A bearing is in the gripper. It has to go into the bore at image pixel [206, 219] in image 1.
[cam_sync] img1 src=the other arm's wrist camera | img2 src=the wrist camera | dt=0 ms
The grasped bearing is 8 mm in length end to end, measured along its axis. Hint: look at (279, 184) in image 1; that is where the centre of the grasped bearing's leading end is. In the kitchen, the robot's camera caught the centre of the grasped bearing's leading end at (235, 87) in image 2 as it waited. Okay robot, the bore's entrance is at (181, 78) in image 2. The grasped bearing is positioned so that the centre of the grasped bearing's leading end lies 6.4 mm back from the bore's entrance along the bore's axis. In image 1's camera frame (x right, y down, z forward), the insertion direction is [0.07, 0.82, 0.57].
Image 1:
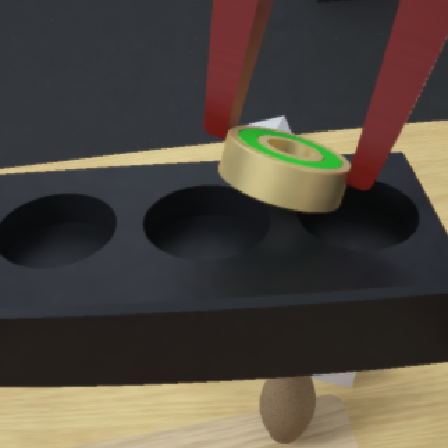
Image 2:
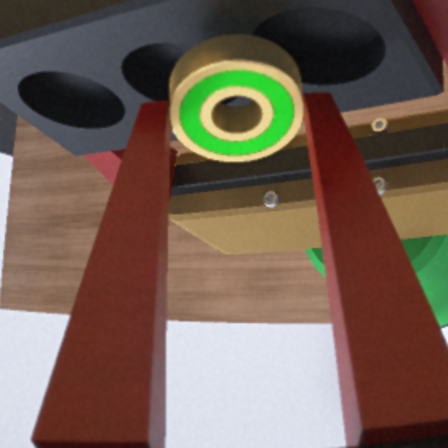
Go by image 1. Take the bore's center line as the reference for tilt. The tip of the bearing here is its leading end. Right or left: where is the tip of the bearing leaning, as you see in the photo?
left

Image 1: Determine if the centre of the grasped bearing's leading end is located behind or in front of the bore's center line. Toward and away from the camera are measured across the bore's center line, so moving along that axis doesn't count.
Behind

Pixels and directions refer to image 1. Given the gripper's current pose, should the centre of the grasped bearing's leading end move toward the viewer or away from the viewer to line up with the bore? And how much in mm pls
Toward, 3.0 mm

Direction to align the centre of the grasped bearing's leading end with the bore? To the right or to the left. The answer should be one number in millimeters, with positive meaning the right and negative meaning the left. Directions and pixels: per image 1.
-14.9

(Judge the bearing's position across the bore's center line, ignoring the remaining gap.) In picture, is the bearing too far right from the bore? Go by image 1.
Yes

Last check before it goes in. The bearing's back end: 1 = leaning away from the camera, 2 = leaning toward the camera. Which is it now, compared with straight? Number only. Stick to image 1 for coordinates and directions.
1
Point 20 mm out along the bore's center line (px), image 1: (202, 133)
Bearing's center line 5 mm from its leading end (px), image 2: (236, 104)
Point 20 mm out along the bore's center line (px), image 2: (166, 163)
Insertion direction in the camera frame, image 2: [0.13, -0.82, 0.55]
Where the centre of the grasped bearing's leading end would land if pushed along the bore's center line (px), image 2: (239, 60)
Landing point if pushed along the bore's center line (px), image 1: (278, 210)

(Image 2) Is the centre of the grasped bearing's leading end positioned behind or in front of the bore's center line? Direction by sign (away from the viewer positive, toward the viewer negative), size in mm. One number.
-10.4

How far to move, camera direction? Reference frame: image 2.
10.4 mm away from the camera.

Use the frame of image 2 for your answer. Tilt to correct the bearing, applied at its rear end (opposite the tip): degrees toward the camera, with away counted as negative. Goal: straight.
-20°

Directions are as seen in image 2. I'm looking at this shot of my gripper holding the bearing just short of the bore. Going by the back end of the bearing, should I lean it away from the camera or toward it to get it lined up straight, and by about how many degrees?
Away from the camera, 20°

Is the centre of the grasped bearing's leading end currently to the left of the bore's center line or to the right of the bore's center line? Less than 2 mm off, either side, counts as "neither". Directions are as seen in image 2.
Right

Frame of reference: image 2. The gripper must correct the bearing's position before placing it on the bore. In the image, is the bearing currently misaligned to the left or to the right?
To the right
